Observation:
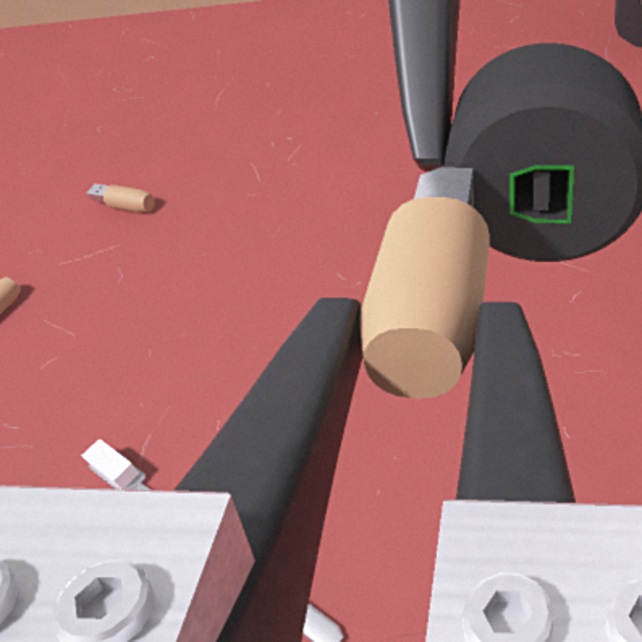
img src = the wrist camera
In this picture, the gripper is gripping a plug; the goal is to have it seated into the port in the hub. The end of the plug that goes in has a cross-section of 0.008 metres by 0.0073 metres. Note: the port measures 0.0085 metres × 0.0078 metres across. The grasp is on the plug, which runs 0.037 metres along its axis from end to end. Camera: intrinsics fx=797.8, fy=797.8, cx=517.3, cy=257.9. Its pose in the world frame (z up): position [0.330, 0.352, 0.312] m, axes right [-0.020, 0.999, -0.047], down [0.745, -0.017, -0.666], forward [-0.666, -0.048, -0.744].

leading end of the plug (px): (447, 192)
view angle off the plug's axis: 29 deg
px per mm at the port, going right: 7.1
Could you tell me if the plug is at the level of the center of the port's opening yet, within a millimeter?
yes
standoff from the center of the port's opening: 0 mm
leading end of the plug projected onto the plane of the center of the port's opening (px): (448, 190)
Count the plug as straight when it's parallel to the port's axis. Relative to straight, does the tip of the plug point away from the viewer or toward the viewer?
away
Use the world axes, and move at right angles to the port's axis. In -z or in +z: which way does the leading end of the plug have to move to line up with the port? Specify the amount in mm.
-z, 1 mm
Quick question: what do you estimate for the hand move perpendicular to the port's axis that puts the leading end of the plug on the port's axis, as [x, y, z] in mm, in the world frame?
[0.3, 13.2, -0.9]
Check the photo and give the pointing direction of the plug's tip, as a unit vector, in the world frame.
[-0.96, -0.01, -0.26]
